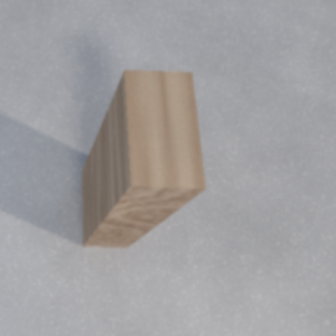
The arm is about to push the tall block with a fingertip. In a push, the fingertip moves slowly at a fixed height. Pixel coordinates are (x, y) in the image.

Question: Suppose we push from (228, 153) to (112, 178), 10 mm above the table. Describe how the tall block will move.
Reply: It slides, and turns counterclockwise by about 30° (seen from above).
